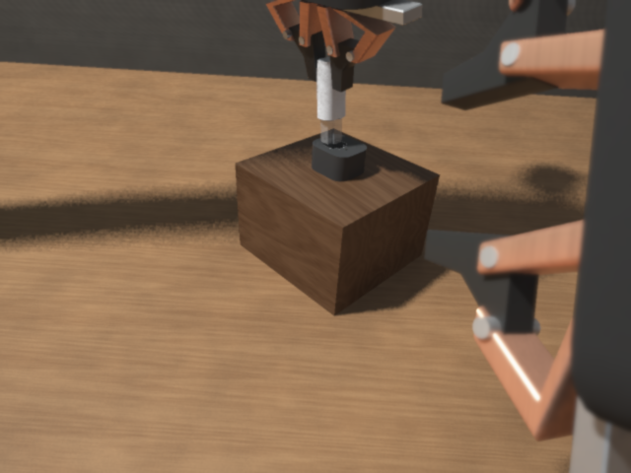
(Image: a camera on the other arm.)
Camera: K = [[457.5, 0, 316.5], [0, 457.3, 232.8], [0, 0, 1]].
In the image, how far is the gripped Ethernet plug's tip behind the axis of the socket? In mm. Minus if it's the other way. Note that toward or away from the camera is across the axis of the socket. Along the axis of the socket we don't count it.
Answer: +2
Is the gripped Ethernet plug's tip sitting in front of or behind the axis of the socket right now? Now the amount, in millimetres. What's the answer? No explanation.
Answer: Behind, 2 mm
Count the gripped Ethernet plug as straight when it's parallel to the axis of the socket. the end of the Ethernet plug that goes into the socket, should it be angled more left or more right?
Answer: left
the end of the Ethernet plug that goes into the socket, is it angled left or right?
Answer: right
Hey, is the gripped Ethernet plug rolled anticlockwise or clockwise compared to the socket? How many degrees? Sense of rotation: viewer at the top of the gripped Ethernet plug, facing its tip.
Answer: Clockwise, 4.5 deg
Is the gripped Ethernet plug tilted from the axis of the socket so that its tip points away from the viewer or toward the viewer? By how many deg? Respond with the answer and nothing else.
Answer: Toward, 3.6 deg
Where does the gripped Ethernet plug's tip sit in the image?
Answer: (331, 140)
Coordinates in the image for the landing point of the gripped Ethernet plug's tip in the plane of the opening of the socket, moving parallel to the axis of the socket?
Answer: (331, 143)
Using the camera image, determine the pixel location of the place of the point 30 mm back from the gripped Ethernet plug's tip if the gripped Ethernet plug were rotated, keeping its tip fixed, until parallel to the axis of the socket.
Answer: (334, 92)
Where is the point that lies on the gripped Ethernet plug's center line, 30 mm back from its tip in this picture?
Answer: (331, 91)
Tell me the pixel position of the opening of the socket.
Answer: (335, 144)
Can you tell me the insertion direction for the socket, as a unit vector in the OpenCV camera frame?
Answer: [-0.05, 0.81, 0.58]
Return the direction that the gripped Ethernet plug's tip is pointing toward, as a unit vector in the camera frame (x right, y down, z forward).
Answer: [0.01, 0.85, 0.53]
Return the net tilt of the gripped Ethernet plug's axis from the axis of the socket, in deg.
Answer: 5.2 deg
